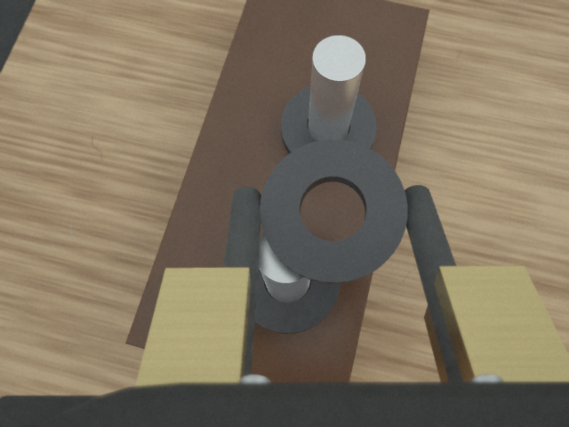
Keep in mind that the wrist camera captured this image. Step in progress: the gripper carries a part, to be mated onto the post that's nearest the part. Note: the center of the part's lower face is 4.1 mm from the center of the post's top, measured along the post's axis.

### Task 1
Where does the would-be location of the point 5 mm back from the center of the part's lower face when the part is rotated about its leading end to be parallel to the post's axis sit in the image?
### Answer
(334, 207)

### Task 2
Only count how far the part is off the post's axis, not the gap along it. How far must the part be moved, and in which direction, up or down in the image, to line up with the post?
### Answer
11 mm down

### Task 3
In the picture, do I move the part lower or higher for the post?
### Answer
Move it lower in the picture.

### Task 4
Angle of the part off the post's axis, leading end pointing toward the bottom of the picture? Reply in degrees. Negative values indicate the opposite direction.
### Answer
-4

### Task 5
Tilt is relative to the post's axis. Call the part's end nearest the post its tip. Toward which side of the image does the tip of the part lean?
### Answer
Right

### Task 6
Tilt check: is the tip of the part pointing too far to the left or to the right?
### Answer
right

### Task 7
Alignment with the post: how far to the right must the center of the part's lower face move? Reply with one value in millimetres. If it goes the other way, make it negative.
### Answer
-13

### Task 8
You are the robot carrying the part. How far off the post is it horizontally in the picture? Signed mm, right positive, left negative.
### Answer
+13 mm

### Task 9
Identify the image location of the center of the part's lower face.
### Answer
(332, 212)

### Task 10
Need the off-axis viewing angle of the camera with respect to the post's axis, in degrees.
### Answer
12°

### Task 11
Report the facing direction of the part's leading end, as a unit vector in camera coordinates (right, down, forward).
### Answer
[0.08, 0.23, 0.97]

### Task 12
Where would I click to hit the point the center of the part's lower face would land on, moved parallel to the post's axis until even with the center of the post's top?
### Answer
(331, 216)

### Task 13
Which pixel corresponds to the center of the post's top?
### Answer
(285, 252)

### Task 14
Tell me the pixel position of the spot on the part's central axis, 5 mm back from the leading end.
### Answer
(332, 208)

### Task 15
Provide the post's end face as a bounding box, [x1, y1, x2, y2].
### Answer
[256, 224, 315, 282]
